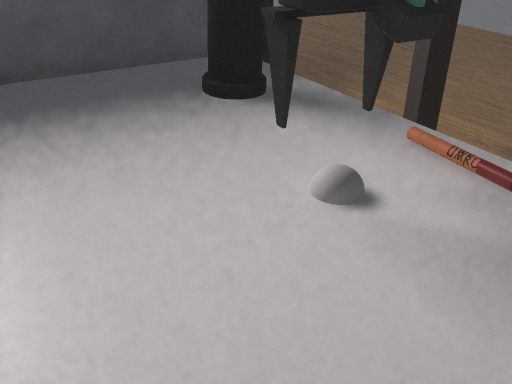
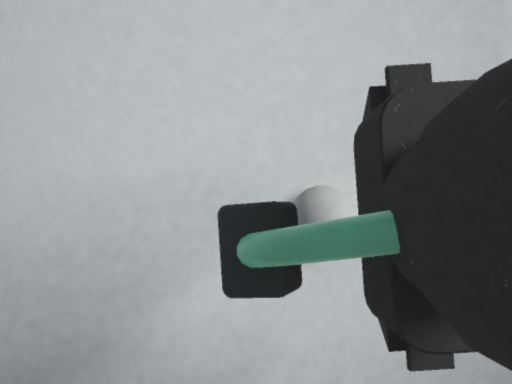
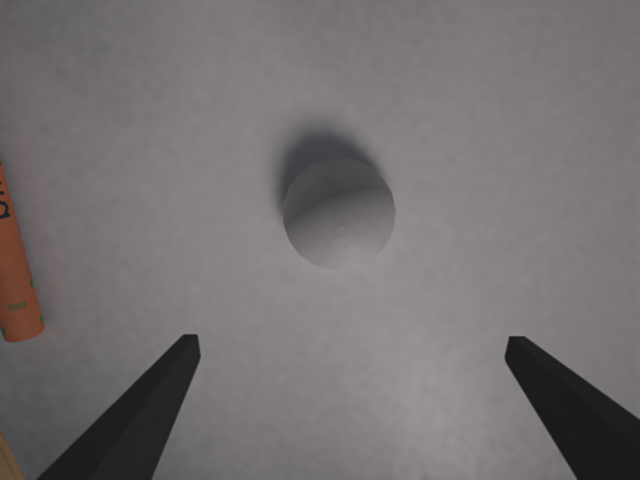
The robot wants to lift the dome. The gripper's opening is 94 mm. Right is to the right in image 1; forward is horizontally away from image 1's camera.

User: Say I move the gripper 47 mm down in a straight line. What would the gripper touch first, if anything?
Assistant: Nothing
